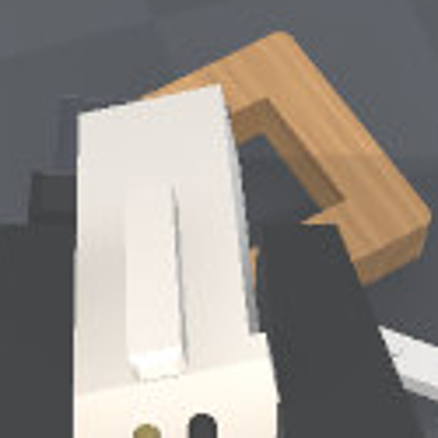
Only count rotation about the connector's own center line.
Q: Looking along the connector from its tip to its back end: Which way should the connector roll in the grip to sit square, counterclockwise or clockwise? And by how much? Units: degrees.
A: 13.6 degrees counterclockwise
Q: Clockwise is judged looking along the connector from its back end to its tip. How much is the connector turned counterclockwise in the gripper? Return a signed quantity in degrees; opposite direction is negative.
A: 13.6
